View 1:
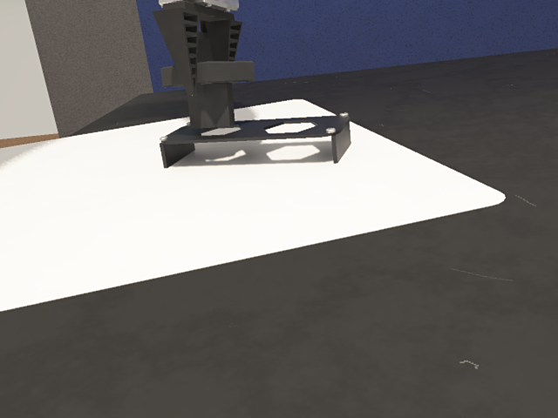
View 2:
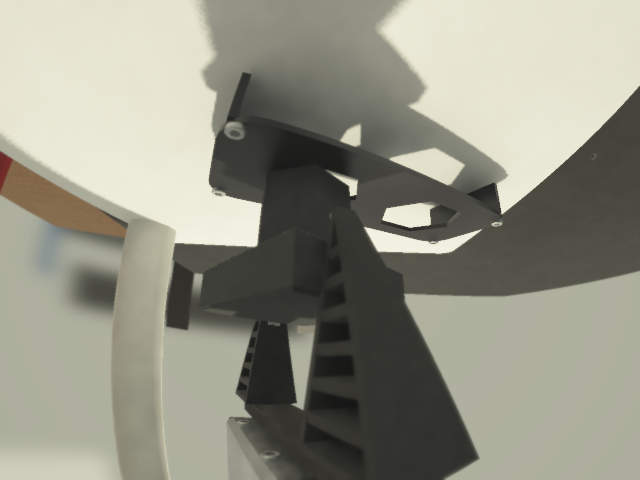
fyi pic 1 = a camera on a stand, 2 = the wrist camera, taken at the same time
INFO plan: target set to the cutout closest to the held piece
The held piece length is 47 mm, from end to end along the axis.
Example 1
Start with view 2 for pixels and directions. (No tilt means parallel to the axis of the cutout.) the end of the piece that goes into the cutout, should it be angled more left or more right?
right

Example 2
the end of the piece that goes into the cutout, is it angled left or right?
left

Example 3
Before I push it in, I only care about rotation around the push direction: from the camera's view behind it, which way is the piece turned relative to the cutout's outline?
Clockwise

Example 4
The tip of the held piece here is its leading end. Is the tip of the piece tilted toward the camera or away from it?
away

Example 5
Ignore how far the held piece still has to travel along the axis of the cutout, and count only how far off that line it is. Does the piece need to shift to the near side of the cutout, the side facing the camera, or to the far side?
far

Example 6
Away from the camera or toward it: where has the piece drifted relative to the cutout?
Toward it

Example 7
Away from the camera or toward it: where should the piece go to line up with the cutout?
Away from it

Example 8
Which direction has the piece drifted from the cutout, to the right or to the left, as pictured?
It has drifted to the left.

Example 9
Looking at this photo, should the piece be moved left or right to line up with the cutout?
It should be moved right.
